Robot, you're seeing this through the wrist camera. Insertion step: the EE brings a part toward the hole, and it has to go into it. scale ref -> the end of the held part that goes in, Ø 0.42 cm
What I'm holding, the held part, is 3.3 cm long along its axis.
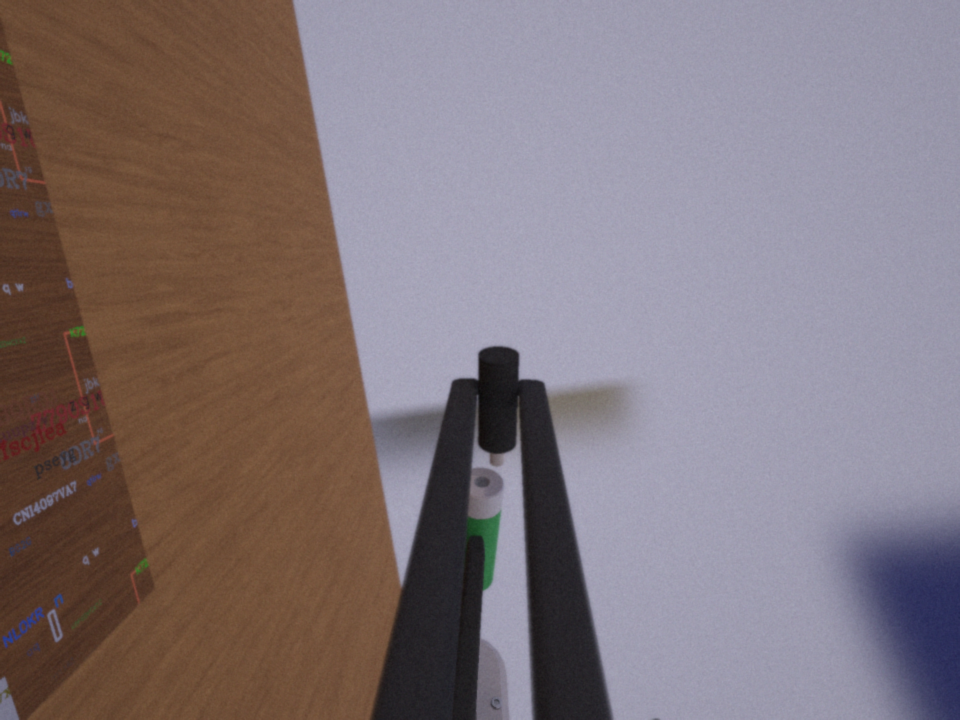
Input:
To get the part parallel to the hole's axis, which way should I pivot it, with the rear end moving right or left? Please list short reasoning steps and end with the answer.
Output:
Tip at (496, 462)
30 mm back along its center line: (498, 366)
If it were straight, that would be at (506, 371)
The difference has a component of 8.3 px left
At about 3.9 px/mm, that's 8.3 / 3.9 = 2.1 mm
Its rear end leans asin(2.1 / 30) = 4° that way, so its tip points right
Answer: Right

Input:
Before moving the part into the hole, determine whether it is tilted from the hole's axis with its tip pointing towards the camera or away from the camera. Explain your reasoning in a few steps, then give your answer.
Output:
If it were straight, the part would be seen about 50° from end-on
It's seen about 54° from end-on
Its rear end leans 54 - 50 = 4° away from the camera, so its tip points towards the camera
Answer: Towards

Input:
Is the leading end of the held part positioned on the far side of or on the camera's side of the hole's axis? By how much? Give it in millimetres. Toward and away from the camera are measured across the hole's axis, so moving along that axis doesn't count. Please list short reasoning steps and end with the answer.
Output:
Tip at (496, 462), hole at (481, 481)
Gap along the axis ≈ 1.5 mm
Pushed straight in, it lands at (496, 466)
Its miss has a component of 16.6 px away from the camera
Scale that way ≈ 2.43 px/mm
Offset = 16.6 / 2.43 = 6.8 mm
Answer: 6.8 mm to the far side

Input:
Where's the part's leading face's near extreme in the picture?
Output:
(496, 467)

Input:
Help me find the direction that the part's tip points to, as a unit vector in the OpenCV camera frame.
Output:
[0.00, 0.90, 0.43]
